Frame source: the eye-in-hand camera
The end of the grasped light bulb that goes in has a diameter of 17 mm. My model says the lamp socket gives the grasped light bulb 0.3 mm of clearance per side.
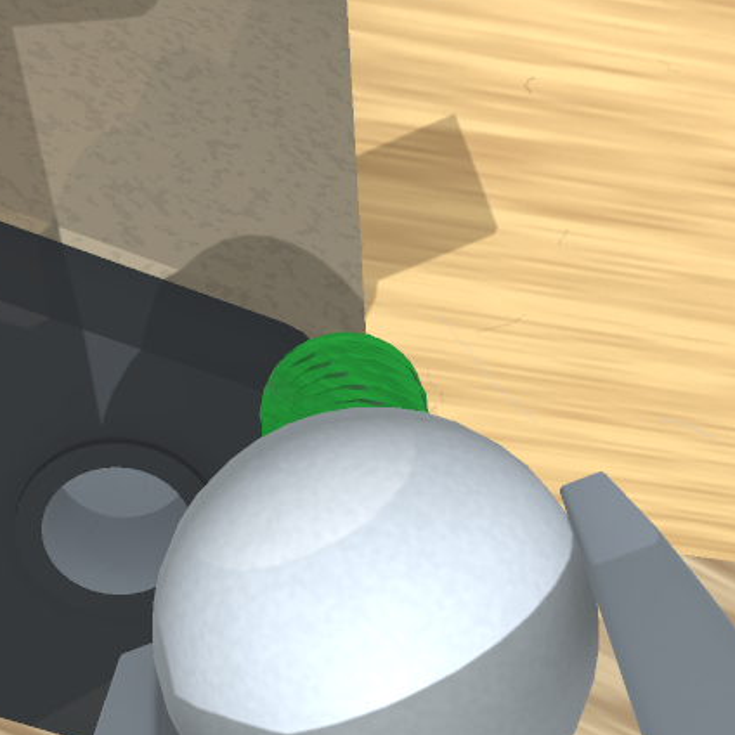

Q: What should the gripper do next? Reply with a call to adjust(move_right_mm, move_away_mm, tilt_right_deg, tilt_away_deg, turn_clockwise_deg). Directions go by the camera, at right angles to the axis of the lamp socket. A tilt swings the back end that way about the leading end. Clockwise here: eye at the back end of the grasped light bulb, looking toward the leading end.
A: adjust(-24.8, 23.2, 0, 0, 0)
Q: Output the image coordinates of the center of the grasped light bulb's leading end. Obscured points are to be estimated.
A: (342, 402)
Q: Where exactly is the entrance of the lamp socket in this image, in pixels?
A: (117, 532)
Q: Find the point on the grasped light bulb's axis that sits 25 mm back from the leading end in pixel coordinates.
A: (360, 538)
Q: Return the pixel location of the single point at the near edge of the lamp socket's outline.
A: (113, 467)
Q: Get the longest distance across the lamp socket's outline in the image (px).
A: 152
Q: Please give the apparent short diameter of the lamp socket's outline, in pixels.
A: 126
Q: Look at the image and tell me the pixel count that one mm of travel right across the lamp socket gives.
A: 8.6
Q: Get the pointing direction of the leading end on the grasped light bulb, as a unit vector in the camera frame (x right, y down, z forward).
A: [0.01, -0.58, 0.82]
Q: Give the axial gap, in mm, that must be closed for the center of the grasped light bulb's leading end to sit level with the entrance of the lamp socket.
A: 13 mm
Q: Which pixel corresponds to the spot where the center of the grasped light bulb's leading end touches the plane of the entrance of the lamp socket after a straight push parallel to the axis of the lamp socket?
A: (334, 346)
